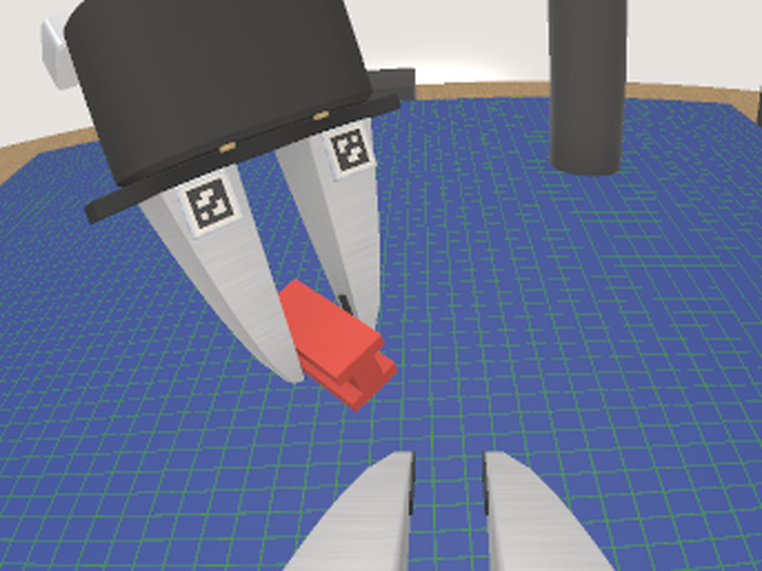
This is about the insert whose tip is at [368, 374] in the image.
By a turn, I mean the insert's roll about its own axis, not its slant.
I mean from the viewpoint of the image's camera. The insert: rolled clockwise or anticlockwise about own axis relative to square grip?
Anticlockwise
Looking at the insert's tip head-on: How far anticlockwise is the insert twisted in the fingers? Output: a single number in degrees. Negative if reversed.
19
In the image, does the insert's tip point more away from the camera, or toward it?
Toward
